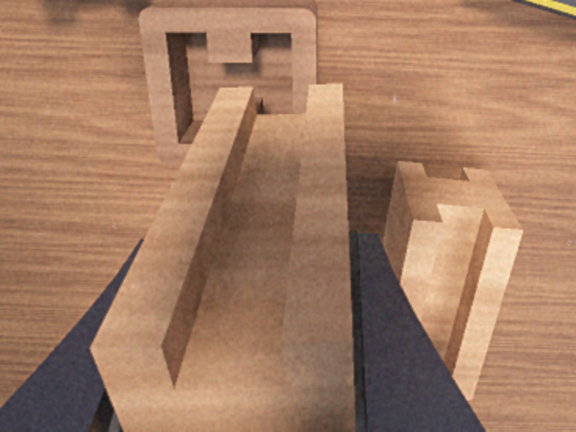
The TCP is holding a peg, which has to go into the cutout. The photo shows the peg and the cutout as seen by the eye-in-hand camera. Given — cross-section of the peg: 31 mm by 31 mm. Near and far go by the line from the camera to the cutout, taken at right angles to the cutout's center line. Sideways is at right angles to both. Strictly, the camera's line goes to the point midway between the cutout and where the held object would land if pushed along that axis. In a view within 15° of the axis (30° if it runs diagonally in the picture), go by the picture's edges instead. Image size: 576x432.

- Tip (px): [286, 137]
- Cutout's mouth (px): [232, 90]
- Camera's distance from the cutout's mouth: 12.9 cm
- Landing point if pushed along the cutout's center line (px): [289, 122]

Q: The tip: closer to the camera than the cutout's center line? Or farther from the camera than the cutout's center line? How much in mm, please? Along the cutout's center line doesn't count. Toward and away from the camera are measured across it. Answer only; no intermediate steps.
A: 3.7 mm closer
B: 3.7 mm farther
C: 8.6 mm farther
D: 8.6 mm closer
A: B

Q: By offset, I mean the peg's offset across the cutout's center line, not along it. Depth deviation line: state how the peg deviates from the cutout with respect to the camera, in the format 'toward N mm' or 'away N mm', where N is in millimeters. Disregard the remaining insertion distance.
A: away 3.7 mm

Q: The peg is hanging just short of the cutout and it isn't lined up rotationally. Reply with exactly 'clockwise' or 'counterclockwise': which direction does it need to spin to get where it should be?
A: clockwise

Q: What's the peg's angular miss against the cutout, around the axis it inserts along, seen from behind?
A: 3 degrees counterclockwise

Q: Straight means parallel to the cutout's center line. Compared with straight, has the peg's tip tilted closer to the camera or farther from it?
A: Closer to the camera.

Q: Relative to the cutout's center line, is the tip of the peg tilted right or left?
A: Left

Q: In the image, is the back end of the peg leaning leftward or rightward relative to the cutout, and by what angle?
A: Rightward, 2°

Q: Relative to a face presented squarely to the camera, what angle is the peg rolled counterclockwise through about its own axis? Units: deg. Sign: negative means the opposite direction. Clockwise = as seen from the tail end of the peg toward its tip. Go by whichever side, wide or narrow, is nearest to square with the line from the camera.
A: 13
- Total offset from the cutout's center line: 18.3 mm
